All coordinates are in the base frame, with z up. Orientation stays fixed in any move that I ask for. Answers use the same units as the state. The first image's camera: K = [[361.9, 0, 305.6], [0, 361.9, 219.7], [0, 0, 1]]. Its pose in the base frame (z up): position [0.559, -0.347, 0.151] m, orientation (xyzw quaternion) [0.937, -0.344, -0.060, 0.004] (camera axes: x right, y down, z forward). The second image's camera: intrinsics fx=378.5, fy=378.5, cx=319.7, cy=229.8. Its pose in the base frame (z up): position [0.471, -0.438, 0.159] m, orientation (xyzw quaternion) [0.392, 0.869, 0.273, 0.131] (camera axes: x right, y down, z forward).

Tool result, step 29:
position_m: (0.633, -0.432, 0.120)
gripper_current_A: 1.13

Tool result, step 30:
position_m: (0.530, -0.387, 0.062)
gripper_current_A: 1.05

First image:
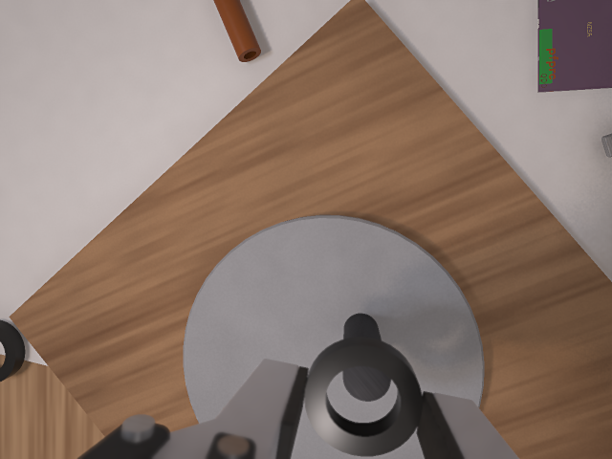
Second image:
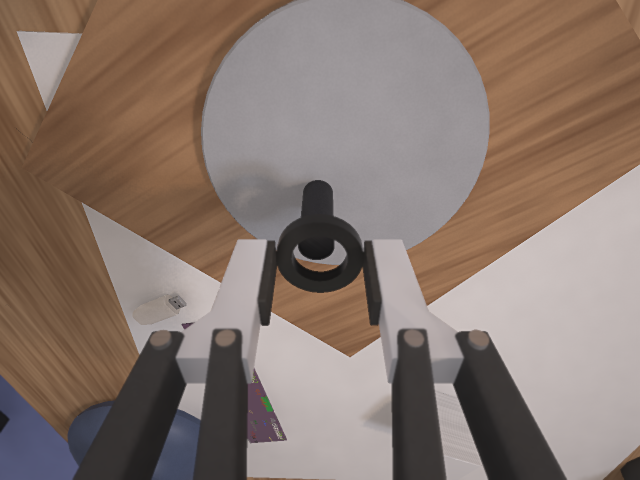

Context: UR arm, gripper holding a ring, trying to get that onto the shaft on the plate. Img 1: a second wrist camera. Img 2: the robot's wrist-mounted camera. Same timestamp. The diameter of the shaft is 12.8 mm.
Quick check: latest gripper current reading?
1.05 A
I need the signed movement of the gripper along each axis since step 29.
(-0.103, 0.045, -0.058)
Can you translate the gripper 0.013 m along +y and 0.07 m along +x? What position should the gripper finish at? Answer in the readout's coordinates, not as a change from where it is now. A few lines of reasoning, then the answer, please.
Now at (0.530, -0.387, 0.062)
Move by (0.070, 0.013, 0.000)
x: 0.530 + 0.070 = 0.600
y: -0.387 + 0.013 = -0.374
z: 0.062 + 0.000 = 0.062
So: (0.600, -0.374, 0.062)
